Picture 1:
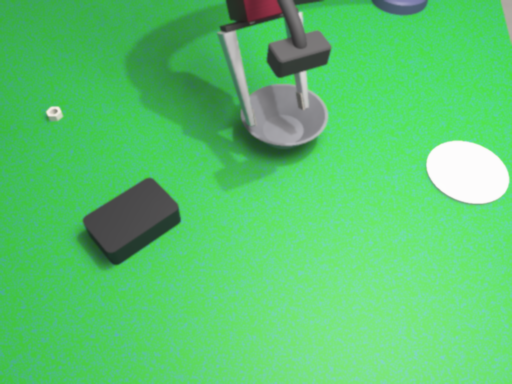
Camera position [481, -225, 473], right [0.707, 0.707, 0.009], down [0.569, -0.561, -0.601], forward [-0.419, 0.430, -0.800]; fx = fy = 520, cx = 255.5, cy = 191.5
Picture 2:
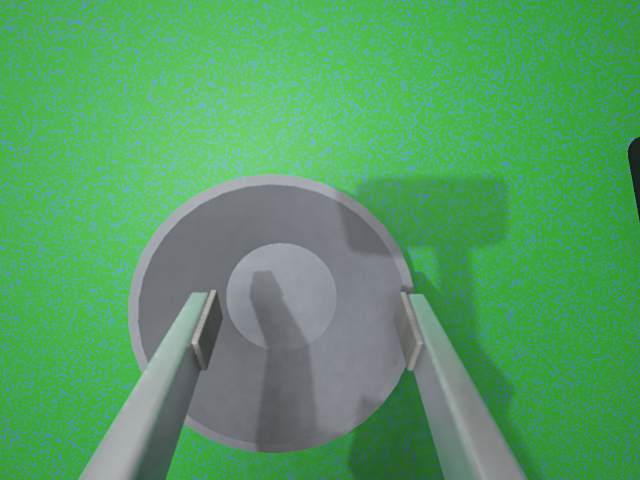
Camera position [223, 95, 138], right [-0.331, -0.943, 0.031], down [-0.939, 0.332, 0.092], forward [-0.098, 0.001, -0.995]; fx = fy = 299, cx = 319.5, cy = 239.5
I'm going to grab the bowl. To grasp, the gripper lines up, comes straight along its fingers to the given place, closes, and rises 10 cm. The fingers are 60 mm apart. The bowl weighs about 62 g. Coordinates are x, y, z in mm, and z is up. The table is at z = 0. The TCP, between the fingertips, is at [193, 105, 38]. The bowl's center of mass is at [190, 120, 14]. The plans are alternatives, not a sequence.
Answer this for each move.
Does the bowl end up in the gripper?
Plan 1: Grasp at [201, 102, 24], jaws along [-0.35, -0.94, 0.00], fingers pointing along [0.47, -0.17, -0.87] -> No.
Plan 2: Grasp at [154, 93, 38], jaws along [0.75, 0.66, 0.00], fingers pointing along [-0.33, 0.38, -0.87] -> No.
